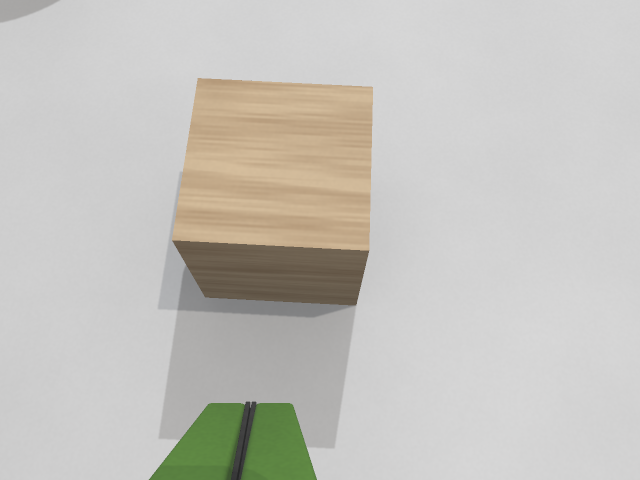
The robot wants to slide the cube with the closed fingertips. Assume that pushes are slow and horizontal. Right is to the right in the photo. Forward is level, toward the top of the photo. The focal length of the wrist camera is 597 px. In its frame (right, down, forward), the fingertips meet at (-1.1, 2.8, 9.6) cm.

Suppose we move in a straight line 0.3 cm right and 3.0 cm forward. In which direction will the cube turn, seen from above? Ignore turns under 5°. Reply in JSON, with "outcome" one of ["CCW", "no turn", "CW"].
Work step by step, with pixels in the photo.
The push goes from (251, 414) to (274, 240).
In the photo, it goes mostly up.
The center of mass is at (282, 200). Projected to the push's height, it's at (281, 189).
The push's line passes through the center of mass.
Pushing up, through the center of mass, slides it with almost no turn.
Answer: {"outcome": "no turn"}

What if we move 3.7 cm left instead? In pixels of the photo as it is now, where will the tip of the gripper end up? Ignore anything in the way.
(20, 414)
